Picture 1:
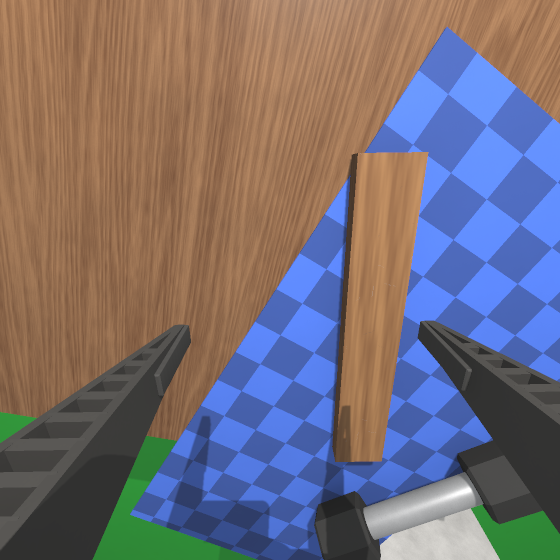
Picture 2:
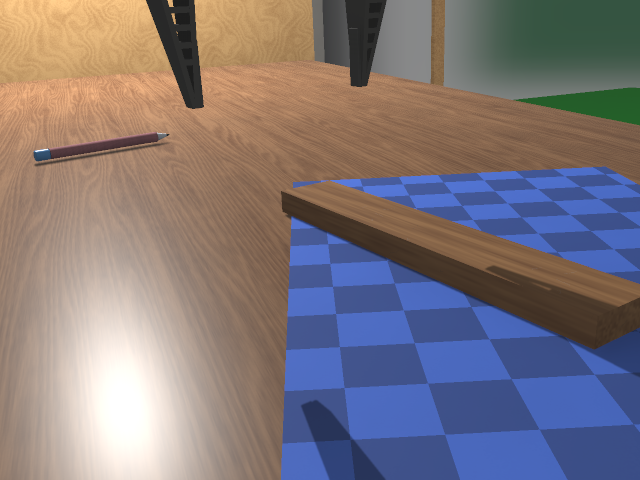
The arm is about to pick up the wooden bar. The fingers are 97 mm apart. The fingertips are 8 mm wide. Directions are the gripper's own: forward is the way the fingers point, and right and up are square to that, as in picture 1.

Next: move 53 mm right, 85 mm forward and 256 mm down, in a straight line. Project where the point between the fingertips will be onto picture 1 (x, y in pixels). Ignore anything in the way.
(346, 509)

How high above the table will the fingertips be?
6 mm

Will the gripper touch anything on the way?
Yes.

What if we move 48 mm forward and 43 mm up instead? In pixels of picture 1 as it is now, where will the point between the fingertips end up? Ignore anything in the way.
(297, 213)

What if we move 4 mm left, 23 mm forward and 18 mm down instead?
(292, 338)

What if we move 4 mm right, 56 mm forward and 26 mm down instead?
(302, 322)

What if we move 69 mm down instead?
(302, 450)
